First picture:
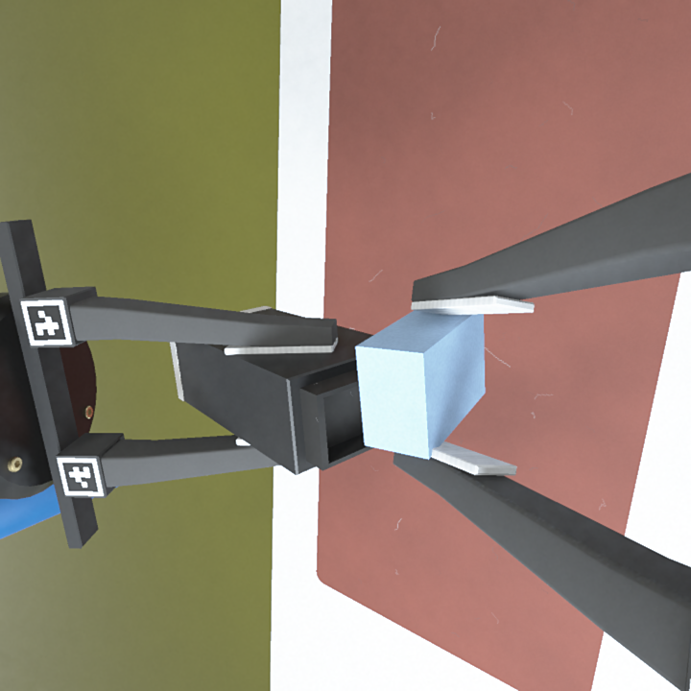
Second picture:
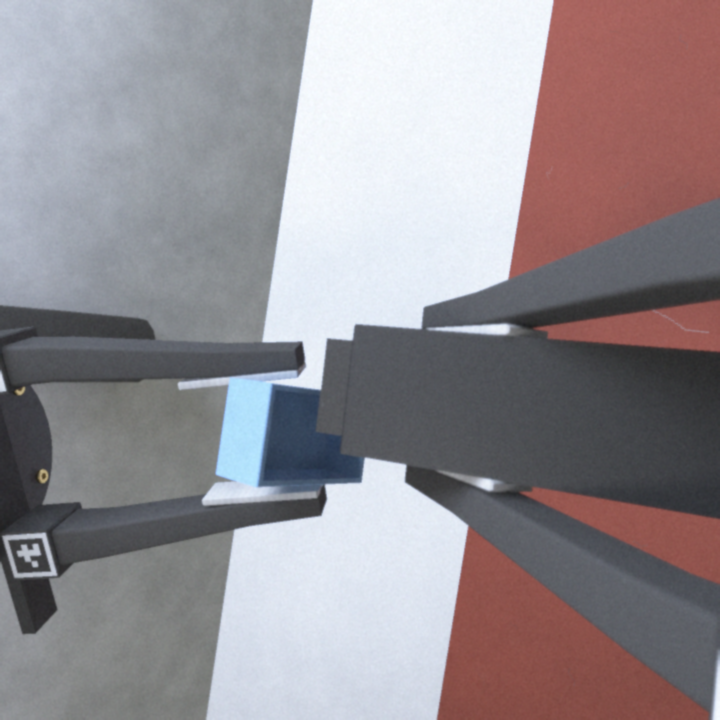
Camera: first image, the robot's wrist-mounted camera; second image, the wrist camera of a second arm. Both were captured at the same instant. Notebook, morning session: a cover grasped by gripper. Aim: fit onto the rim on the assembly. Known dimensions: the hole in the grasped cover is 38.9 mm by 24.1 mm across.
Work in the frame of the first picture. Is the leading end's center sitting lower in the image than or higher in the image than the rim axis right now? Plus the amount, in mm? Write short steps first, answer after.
Leading end at (397, 368), rim at (370, 413)
Gap along the axis ≈ 8.8 mm
Pushed straight on, it lands at (376, 361)
Its miss has a component of 50.7 px toward the top of the picture
Scale that way ≈ 3.35 px/mm
Offset = 50.7 / 3.35 = 15.1 mm
=> 15.1 mm higher
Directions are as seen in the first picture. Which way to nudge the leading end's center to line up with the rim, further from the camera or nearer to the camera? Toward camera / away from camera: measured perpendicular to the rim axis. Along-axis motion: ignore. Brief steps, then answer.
The first picture: leading end at (397, 368), rim at (370, 413)
The second picture: leading end at (321, 437), rim at (350, 386)
Let g be the gap along the axis, d the offset away from the first picture's camera, and s the offset downward in the first picture
s ≈ -15.1 mm
In the first picture it looks 1.9 mm out along the axis: 0.71 g + 0.7 d + 0.04 s = 1.9
In the second picture it looks 6.8 mm out along the axis: 0.92 g - 0.32 d + 0.21 s = 6.8
Solving: g = 8.9 mm, d = -5.5 mm
=> Further
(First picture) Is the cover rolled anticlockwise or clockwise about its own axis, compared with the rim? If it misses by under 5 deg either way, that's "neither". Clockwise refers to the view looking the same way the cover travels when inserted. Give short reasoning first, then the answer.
Across its leading end, its midline runs from (393, 322) to (400, 412)
Matched to the rim, that would run from (394, 321) to (399, 412)
So it's rolled about 2° anticlockwise
=> neither
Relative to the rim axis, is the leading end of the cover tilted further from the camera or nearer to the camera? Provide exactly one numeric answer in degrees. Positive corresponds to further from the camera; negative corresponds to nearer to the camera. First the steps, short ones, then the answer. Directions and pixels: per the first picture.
Leading end at (397, 368)
10 mm back along its center line: (429, 372)
If it were straight, that would be at (422, 376)
The difference has a component of 6.7 px further from the camera
At about 2.42 px/mm, that's 6.7 / 2.42 = 2.8 mm
Its rear end leans asin(2.8 / 10) = 16° that way, so its leading end points nearer to the camera
=> -16
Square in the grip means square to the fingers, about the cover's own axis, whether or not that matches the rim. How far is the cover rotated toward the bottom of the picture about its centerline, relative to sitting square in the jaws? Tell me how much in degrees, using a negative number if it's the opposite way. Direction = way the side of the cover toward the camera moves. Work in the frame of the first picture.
22
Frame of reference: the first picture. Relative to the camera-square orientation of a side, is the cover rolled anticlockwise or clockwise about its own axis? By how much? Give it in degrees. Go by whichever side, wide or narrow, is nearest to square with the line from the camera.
24 deg anticlockwise
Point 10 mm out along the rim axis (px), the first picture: (393, 423)
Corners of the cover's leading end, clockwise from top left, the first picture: (354, 346), (425, 302), (429, 385), (364, 445)
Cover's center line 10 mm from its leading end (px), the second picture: (297, 432)
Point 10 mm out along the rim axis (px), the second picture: (318, 382)
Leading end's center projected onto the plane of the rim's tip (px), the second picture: (349, 442)
